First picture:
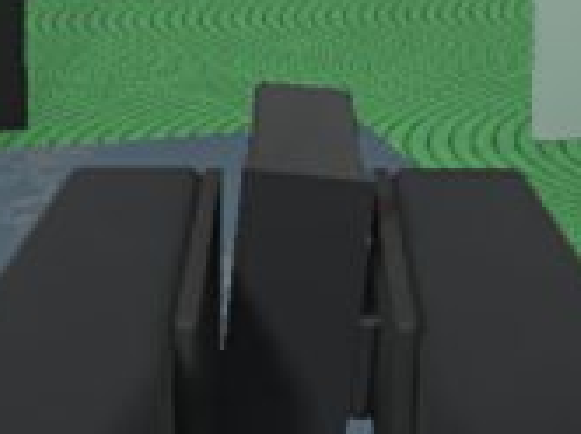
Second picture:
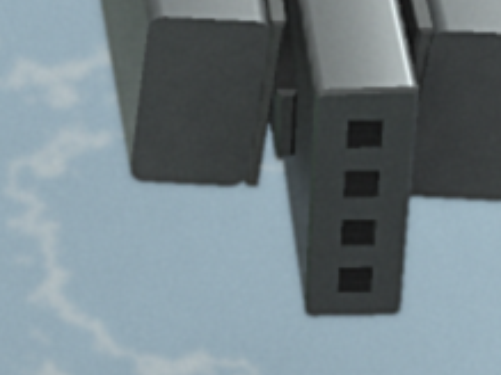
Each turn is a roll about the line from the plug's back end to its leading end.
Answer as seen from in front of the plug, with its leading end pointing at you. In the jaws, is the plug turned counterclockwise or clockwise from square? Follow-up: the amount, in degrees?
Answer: counterclockwise, 6°
